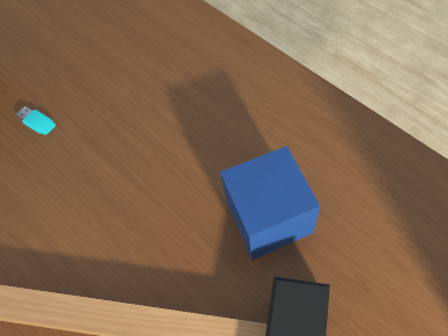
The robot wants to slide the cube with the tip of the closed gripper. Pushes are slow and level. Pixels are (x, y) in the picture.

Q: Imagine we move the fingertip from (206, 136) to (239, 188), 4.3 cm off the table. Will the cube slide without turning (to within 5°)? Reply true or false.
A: false
